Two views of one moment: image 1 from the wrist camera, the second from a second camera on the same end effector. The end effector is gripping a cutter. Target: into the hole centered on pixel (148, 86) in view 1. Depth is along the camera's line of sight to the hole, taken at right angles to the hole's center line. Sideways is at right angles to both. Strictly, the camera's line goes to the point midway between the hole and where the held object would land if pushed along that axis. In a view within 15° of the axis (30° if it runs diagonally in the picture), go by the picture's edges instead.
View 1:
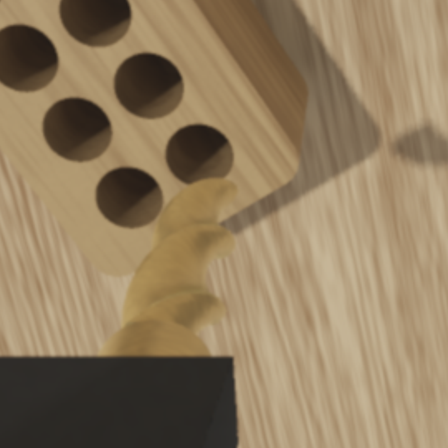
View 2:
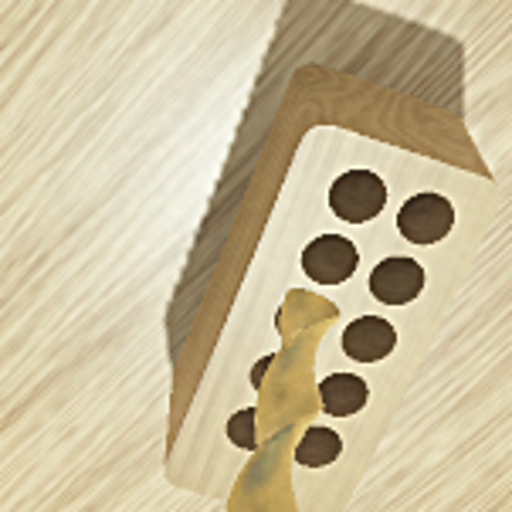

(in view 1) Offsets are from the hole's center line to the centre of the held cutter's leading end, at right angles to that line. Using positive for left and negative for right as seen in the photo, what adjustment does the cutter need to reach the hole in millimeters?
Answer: +15.1 mm
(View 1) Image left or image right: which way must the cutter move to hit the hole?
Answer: Image left
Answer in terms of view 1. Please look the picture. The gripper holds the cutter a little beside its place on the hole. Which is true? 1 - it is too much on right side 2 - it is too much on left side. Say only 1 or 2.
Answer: 1
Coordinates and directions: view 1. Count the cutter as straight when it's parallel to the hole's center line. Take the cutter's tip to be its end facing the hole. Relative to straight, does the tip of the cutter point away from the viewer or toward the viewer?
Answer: away
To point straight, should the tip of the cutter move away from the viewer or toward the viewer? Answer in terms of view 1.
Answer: toward
